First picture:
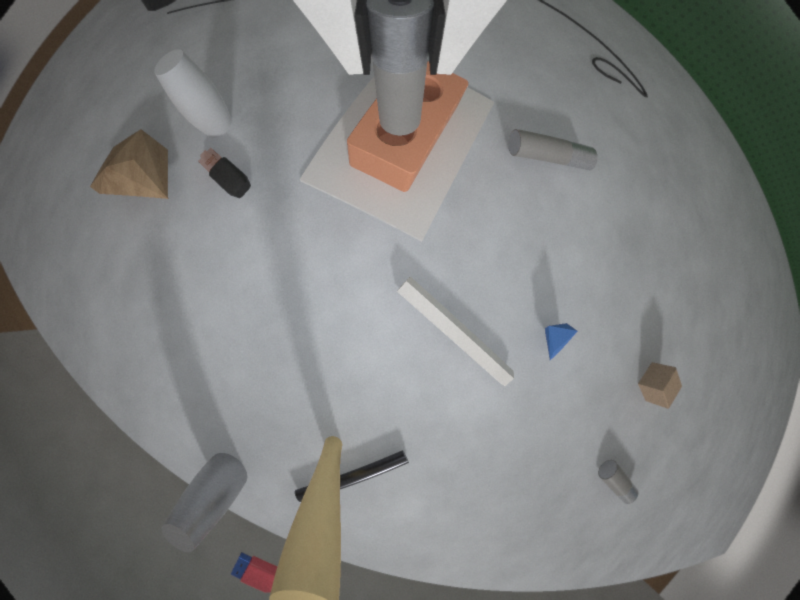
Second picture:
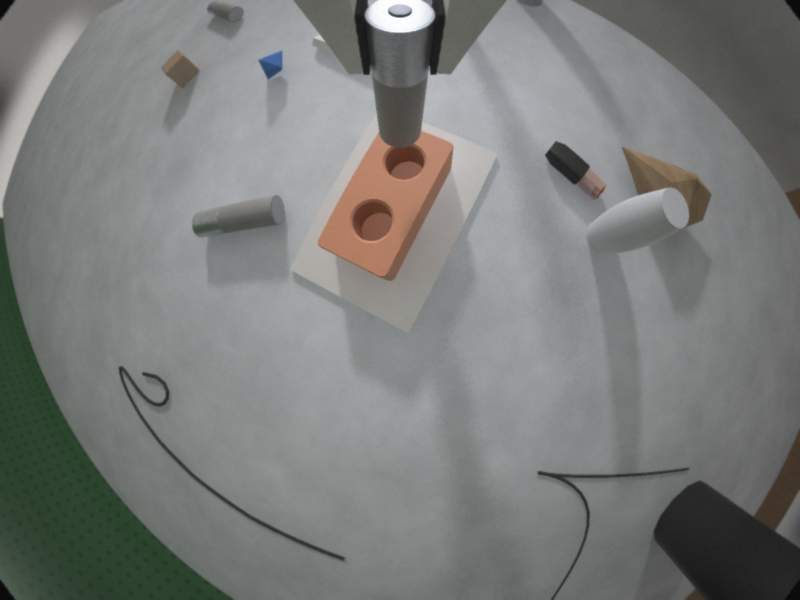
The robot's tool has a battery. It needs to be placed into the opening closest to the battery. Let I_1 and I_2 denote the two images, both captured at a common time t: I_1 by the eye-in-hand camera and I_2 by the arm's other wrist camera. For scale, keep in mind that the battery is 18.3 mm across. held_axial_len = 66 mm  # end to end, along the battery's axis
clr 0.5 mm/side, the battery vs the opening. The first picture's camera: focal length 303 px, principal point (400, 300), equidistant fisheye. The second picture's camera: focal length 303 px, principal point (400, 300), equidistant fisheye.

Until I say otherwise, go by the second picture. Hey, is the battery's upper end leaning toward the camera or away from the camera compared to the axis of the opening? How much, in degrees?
1° toward

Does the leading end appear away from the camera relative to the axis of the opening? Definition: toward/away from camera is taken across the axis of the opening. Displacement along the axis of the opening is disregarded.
Yes

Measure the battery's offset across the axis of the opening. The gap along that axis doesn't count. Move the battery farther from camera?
No

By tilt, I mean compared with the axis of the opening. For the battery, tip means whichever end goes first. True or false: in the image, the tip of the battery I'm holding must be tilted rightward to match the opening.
True

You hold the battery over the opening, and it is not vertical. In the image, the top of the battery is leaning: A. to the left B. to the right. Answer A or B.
B
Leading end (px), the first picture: (400, 119)
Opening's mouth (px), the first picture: (395, 128)
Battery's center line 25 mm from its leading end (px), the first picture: (400, 84)
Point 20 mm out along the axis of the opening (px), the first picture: (400, 106)
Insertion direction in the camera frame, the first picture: [-0.11, 0.00, 0.99]
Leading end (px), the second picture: (399, 130)
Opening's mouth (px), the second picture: (404, 161)
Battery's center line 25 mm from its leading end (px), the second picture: (399, 96)
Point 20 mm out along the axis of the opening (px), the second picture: (399, 141)
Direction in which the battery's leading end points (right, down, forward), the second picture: [0.00, 0.00, 1.00]
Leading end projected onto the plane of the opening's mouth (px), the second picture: (404, 149)
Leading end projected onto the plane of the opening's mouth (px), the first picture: (395, 138)
